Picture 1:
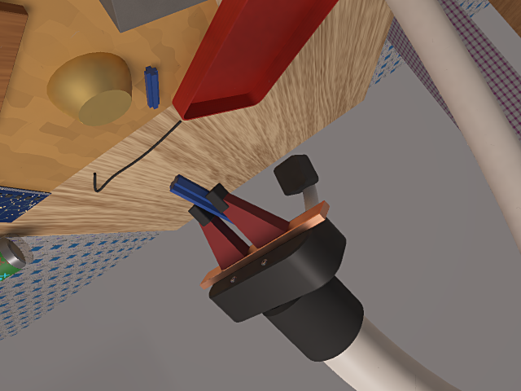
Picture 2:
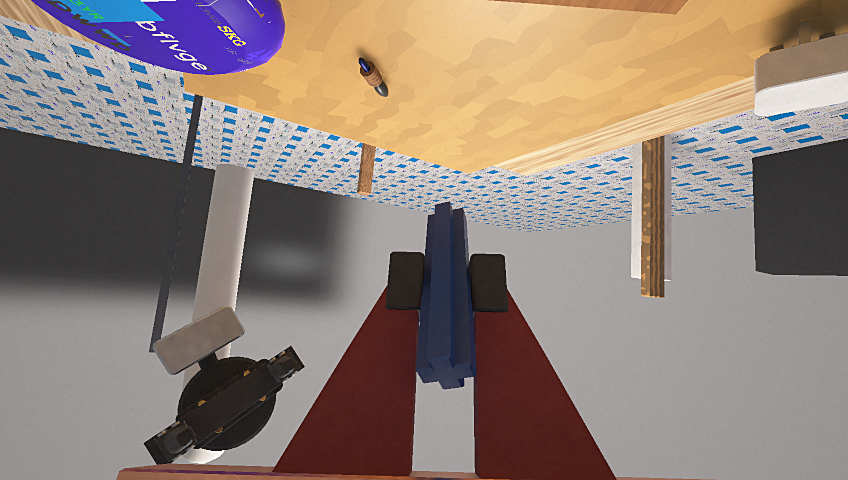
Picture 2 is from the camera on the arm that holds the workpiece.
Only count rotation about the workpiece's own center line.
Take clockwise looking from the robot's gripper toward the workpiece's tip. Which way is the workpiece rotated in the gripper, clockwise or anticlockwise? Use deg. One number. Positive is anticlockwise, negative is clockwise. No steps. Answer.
17

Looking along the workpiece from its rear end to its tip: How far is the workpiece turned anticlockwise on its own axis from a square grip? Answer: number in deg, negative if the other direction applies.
17
